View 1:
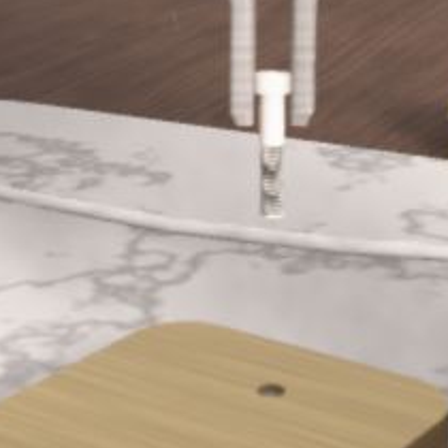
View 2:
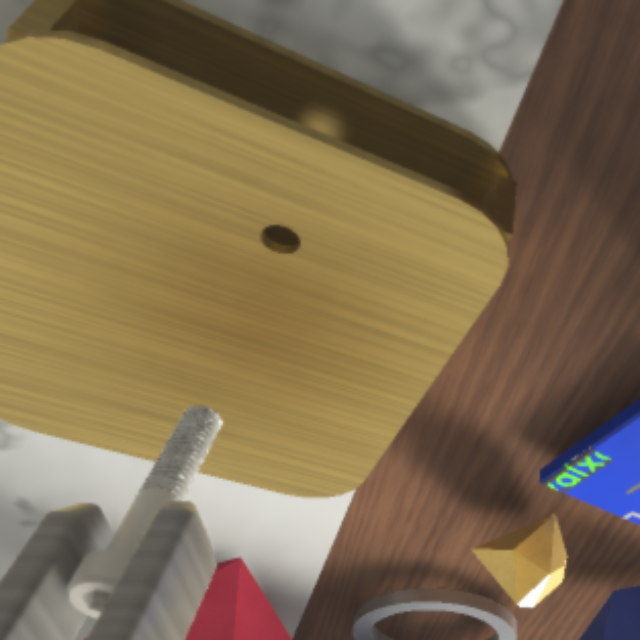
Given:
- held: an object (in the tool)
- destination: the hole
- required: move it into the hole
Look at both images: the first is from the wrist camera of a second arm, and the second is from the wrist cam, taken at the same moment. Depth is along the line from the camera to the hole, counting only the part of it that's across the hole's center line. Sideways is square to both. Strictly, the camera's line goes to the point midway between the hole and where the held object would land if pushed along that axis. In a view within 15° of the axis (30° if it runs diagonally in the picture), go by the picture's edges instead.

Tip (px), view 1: (271, 215)
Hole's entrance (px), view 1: (270, 390)
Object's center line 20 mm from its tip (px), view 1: (272, 86)
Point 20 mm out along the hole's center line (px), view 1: (270, 279)
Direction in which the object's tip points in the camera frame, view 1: [0.01, 0.95, 0.32]
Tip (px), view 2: (203, 418)
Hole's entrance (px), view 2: (280, 239)
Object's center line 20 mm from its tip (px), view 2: (115, 580)
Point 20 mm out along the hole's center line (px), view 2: (237, 355)
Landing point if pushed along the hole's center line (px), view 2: (276, 229)
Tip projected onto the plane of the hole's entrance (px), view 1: (271, 386)

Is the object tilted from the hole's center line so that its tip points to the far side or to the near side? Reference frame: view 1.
Near side

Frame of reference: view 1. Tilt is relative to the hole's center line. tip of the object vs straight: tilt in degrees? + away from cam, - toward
-10°

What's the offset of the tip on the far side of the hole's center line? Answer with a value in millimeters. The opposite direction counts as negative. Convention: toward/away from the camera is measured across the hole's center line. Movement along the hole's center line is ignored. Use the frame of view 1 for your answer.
1.7

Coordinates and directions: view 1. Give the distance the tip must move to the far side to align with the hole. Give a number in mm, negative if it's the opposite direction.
-1.7

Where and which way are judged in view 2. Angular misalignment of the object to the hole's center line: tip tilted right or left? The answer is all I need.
Right
